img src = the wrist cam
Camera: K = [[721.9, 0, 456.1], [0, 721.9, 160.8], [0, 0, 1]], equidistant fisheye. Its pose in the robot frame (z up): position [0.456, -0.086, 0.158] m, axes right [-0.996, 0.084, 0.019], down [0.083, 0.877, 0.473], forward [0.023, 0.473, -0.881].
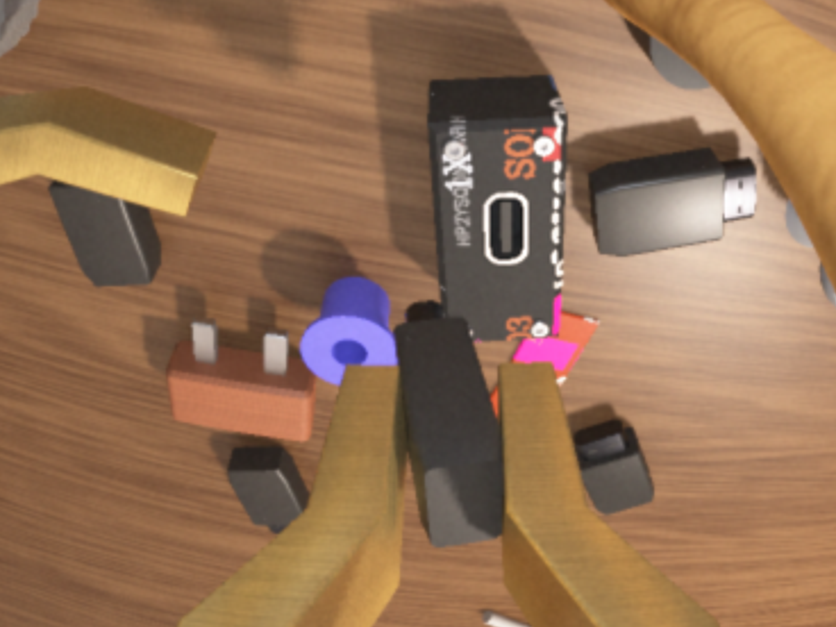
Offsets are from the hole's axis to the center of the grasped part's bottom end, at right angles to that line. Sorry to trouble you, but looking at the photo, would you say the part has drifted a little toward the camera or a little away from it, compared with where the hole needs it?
away
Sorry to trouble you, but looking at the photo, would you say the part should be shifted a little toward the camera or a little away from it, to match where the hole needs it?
toward
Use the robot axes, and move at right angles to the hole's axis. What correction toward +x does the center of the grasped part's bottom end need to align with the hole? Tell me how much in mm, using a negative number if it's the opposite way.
-18.3
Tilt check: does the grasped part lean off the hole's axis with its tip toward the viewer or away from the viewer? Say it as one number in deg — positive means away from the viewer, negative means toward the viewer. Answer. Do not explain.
4
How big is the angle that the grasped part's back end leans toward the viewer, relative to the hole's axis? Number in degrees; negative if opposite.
4
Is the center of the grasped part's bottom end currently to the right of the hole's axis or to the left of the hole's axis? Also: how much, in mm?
Left, 18.2 mm
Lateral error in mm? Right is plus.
-18.2 mm
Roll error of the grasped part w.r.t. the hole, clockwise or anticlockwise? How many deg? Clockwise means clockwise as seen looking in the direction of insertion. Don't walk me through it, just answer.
Clockwise, 1°
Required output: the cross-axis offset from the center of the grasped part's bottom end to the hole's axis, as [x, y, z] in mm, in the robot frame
[-18.3, -3.0, 0.0]
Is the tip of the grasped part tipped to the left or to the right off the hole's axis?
Left
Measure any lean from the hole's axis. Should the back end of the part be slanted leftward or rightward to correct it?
It should be slanted leftward.
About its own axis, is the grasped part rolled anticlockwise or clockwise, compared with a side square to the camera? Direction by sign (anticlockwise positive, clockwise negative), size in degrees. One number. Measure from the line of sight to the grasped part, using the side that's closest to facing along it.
-7
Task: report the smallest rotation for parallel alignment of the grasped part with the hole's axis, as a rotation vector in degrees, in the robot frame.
[-4, 9, 0]
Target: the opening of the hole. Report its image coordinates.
[506, 229]
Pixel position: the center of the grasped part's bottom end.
[425, 335]
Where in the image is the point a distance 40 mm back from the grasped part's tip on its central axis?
[460, 487]
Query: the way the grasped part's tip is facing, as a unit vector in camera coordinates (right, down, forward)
[-0.17, -0.39, 0.90]
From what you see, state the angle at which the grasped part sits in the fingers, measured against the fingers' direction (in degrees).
10°
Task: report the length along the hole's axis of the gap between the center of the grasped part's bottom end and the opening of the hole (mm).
30.6 mm
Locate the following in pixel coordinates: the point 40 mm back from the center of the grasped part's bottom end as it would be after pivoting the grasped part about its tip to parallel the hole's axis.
[422, 502]
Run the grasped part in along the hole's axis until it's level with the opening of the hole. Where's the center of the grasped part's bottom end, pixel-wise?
[427, 246]
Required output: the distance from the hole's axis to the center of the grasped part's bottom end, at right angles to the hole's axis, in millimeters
18.6 mm
